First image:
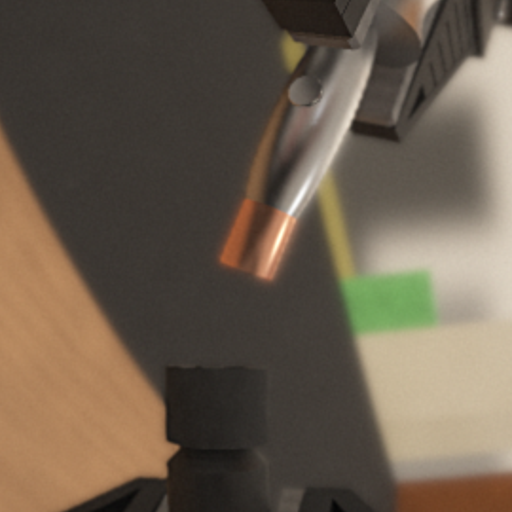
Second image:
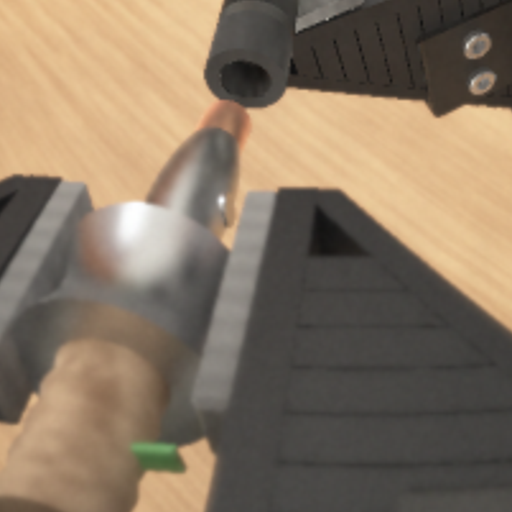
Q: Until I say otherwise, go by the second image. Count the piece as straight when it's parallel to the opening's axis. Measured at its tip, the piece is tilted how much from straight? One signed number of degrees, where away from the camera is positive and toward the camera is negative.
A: +19.1°

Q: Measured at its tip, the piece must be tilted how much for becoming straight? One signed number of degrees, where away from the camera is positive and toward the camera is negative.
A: -19.1°

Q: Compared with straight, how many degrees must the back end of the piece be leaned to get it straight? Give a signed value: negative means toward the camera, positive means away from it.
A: +19.1°

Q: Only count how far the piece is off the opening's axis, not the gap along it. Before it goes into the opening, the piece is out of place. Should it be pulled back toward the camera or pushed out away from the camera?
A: Pushed out

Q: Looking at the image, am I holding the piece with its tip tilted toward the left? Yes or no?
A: No

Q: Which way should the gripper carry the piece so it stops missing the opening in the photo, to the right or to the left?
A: It should carry it to the right.
